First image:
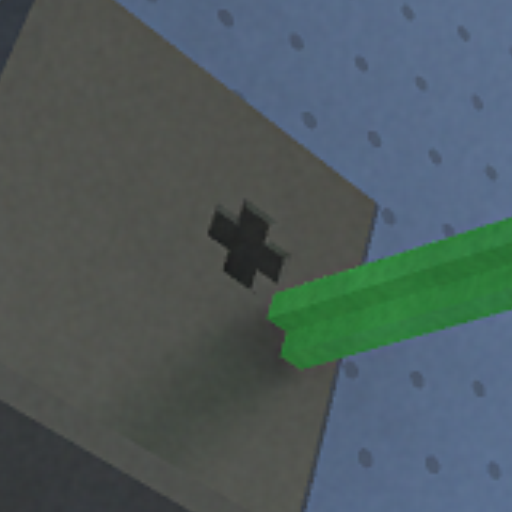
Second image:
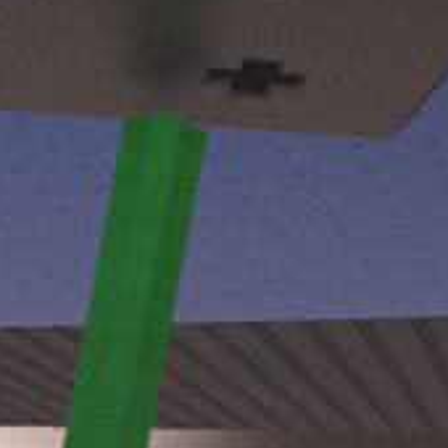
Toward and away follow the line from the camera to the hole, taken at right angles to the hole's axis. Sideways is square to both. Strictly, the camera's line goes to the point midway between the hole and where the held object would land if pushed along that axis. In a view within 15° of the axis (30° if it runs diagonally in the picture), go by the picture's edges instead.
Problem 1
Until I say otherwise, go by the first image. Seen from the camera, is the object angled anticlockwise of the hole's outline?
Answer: Yes

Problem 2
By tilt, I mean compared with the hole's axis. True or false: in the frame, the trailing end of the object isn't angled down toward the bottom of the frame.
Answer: False

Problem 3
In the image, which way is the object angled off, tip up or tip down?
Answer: Tip up

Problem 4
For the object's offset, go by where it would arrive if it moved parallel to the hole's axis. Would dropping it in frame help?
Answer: No

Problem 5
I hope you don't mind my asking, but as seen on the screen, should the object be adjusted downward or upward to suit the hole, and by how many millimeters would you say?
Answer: Upward, 8 mm
